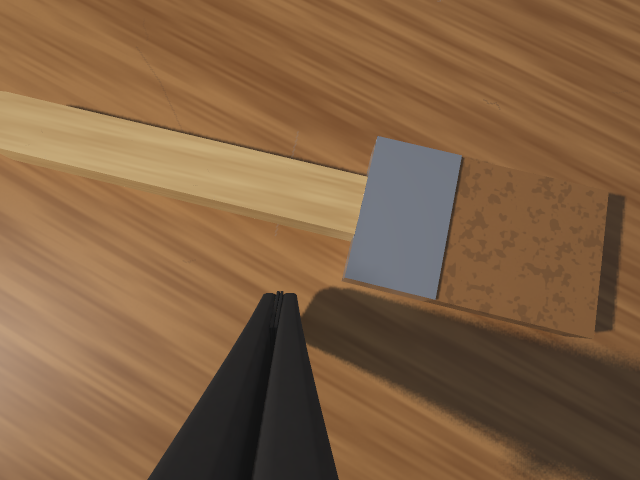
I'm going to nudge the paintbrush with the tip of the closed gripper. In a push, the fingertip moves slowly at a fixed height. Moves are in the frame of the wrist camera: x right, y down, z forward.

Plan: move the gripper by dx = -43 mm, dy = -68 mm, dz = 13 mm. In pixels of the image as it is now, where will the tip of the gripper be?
(149, 96)

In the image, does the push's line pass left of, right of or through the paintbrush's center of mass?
Left of it

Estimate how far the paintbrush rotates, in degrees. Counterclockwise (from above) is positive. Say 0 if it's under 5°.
-17
